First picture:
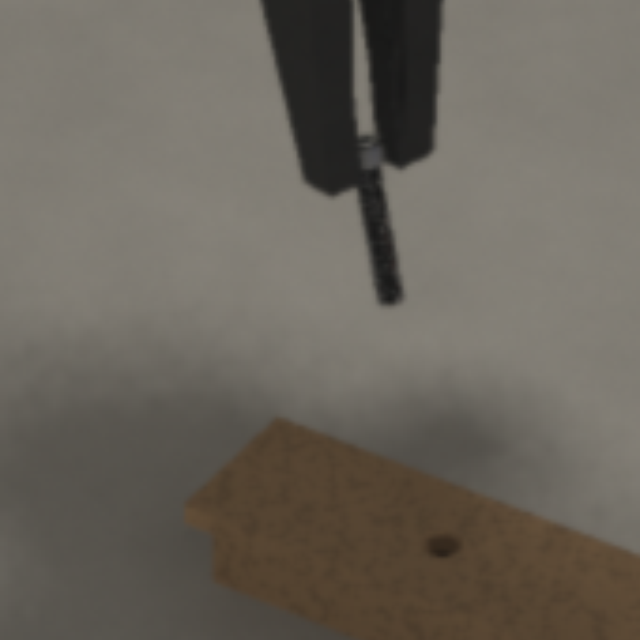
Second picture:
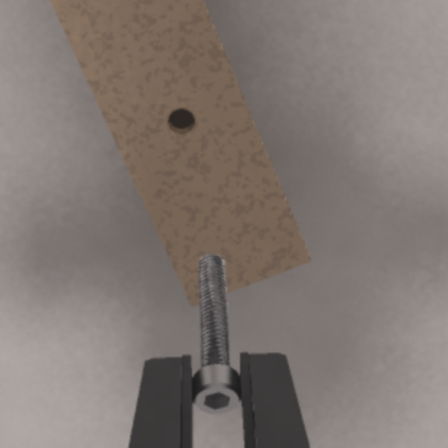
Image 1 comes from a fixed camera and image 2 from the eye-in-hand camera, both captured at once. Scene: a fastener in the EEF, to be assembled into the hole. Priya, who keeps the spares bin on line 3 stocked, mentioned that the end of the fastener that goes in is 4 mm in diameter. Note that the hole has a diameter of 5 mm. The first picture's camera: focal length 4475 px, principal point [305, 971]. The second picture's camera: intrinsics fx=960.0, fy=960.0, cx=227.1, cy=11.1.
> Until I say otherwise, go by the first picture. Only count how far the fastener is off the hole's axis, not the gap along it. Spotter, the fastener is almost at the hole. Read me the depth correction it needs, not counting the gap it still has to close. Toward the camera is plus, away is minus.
+2.8 mm
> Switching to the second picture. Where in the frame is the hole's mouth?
[181, 122]
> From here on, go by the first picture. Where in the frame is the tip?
[391, 301]
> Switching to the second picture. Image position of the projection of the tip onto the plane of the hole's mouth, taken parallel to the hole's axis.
[205, 157]
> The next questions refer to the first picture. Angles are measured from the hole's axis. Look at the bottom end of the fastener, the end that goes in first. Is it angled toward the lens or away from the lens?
toward
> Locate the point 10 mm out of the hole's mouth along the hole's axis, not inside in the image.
[443, 486]
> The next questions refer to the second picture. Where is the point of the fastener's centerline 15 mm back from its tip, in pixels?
[215, 348]
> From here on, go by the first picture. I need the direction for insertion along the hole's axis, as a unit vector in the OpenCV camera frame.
[0.00, 0.72, 0.69]
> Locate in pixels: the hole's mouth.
[441, 543]
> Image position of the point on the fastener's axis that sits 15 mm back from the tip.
[371, 196]
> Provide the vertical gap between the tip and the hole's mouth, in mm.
39.1
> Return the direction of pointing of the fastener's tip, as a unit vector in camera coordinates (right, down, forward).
[0.18, 0.86, 0.48]
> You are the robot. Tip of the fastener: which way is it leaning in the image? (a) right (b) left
a
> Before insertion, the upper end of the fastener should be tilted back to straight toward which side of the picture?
Right
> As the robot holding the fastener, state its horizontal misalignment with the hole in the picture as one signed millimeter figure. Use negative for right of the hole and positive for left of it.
+7.6 mm
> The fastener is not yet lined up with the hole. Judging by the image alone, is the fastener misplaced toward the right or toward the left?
Toward the left
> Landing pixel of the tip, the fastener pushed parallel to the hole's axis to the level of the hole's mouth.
[387, 529]
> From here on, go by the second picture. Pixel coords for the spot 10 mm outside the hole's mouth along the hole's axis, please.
[181, 143]
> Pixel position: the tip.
[211, 262]
